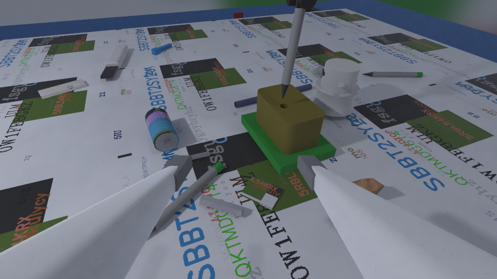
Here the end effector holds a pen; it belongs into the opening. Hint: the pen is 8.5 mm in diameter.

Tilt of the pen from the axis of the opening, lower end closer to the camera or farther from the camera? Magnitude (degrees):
closer, 7°
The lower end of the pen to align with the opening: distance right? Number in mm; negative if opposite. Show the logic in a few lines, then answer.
Lower end at (282, 98), opening at (284, 106)
Gap along the axis ≈ 8.8 mm
Pushed straight in, it lands at (281, 106)
Its miss has a component of 2.7 px left
Scale that way ≈ 1.01 px/mm
Offset = 2.7 / 1.01 = 2.7 mm
Answer: 2.7
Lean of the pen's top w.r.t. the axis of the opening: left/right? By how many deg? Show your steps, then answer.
Lower end at (282, 98)
50 mm back along its center line: (293, 45)
If it were straight, that would be at (288, 47)
The difference has a component of 4.3 px right
At about 1.17 px/mm, that's 4.3 / 1.17 = 3.7 mm
Its top leans asin(3.7 / 50) = 4° that way, so its lower end points left
Answer: right, 4°
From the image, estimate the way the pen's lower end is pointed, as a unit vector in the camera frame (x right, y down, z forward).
[-0.11, 0.83, 0.55]
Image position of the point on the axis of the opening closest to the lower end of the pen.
(285, 98)
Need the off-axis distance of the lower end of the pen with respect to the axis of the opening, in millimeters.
2.8 mm
